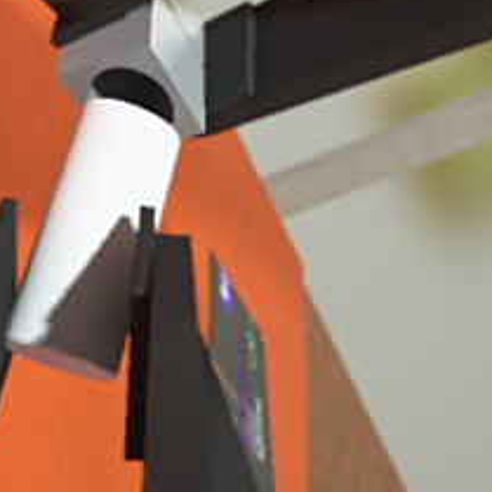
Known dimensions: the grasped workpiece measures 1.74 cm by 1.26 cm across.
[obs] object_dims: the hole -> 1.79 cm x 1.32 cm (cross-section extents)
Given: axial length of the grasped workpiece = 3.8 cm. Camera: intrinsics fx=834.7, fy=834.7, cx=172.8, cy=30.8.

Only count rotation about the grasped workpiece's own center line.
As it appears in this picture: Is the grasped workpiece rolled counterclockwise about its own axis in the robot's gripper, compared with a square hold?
no
